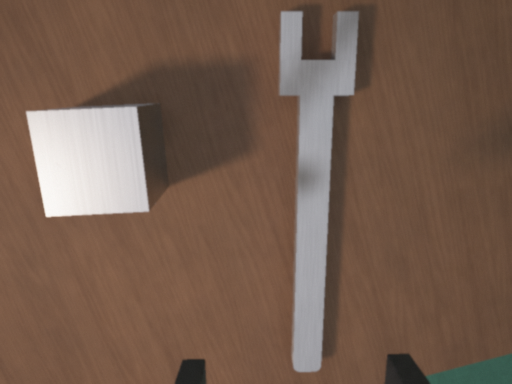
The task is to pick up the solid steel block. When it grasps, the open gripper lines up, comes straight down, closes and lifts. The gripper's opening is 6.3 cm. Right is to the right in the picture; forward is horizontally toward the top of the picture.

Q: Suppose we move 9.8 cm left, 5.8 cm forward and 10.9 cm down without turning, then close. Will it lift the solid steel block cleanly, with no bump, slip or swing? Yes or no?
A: Yes

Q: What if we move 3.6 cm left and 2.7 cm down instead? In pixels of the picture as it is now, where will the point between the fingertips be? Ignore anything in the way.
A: (202, 331)

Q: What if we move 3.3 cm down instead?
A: (286, 320)

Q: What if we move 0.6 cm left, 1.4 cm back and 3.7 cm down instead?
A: (272, 343)
